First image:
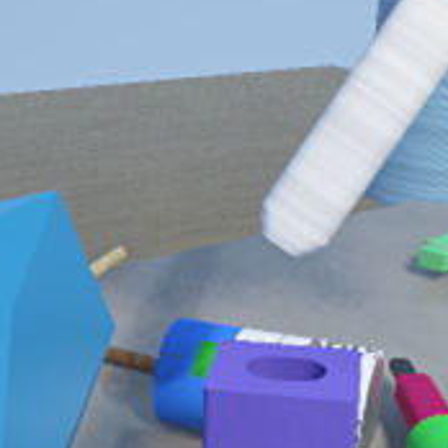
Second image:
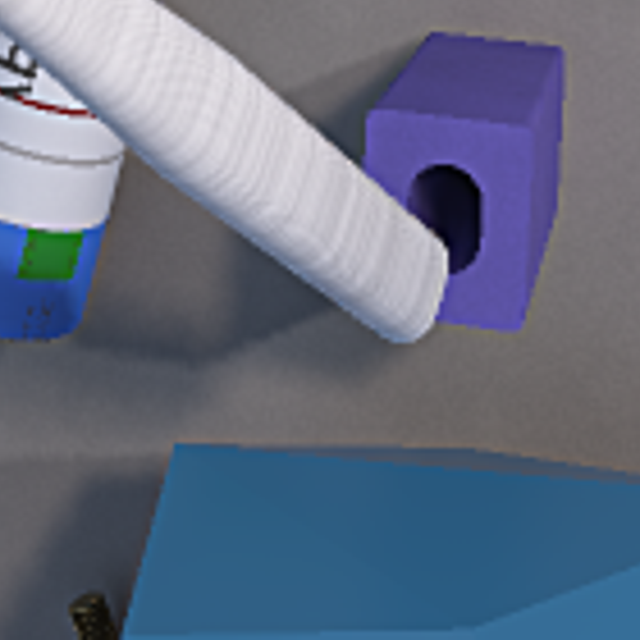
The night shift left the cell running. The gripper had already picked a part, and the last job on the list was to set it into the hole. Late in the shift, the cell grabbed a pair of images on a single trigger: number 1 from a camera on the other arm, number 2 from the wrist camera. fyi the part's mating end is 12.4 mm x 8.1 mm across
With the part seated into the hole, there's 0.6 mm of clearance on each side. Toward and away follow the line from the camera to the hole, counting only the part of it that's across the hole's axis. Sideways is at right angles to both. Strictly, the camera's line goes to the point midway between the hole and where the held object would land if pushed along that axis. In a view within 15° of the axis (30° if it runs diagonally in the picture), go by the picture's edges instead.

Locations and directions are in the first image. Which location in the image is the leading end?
(280, 245)

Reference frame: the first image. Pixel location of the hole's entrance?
(286, 368)

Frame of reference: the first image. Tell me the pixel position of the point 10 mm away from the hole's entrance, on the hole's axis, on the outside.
(289, 313)

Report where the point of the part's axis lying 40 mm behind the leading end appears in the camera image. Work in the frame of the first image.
(426, 32)

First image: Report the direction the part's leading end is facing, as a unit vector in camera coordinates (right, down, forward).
[-0.57, 0.81, 0.13]

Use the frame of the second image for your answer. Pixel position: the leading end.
(420, 295)

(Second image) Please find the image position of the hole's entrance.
(444, 219)

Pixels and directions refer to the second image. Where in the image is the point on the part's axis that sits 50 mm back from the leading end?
(244, 152)

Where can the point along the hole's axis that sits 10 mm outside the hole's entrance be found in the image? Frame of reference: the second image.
(432, 243)

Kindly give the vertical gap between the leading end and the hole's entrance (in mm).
21.7 mm

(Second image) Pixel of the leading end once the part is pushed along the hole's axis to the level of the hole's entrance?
(447, 237)

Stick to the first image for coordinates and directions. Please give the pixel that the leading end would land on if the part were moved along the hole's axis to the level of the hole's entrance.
(273, 368)

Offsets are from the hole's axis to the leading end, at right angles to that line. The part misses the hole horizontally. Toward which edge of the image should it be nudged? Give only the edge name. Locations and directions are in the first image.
right

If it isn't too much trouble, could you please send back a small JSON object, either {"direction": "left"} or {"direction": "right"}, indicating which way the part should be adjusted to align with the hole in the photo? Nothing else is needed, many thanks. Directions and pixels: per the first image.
{"direction": "right"}

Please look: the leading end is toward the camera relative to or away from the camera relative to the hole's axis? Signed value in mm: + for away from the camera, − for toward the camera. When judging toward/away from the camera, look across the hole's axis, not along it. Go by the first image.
-0.4

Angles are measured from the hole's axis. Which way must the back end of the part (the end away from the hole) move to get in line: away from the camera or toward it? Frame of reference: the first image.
Toward it

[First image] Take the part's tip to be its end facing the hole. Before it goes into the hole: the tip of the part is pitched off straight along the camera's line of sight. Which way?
Toward the lens

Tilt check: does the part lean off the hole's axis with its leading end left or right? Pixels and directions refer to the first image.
Left

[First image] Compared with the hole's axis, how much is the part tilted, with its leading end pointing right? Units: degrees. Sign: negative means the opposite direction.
-31

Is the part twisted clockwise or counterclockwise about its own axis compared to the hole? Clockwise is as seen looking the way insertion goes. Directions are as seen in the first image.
Clockwise

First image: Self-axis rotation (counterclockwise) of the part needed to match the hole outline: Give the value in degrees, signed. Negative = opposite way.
7
